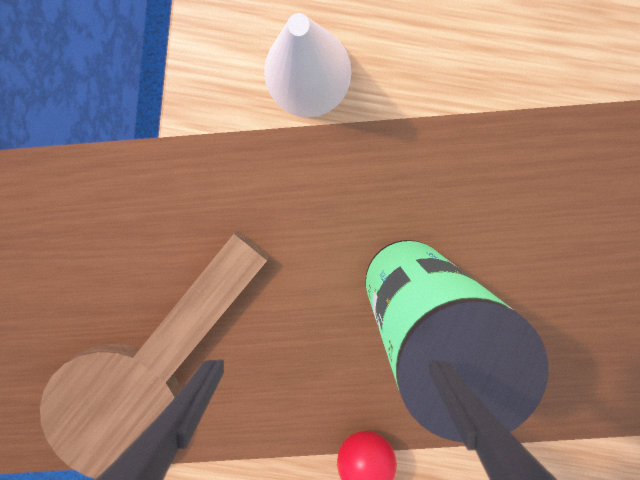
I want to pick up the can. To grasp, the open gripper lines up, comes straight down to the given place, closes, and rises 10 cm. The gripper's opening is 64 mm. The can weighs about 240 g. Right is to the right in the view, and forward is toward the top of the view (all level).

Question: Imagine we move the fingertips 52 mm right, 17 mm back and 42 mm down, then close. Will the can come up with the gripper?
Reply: Yes
